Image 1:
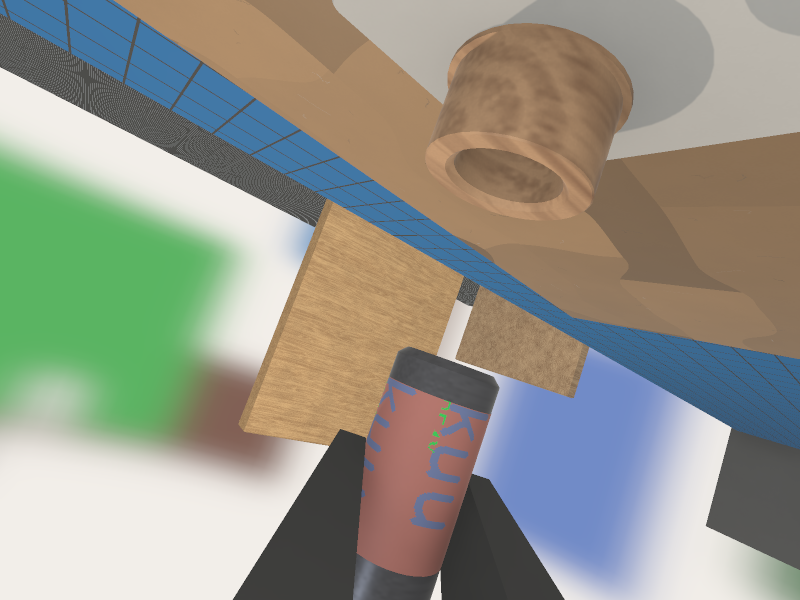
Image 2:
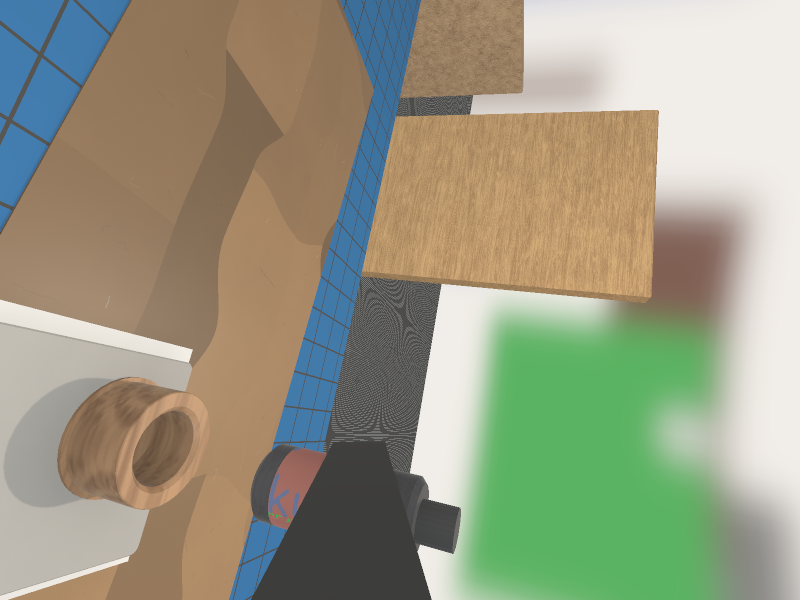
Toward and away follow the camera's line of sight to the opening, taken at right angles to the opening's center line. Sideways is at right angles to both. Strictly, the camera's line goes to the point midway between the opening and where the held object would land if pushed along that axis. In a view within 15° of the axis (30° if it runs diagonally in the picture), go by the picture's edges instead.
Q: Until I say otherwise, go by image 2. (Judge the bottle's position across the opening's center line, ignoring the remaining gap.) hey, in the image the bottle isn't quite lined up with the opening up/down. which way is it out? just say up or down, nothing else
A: down
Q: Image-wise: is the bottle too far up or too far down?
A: Too far down
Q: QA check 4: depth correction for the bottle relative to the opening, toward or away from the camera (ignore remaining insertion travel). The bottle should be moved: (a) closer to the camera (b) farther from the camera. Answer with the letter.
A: b
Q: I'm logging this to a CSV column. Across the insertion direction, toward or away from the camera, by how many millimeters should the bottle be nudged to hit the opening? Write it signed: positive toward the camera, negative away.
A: -3.1
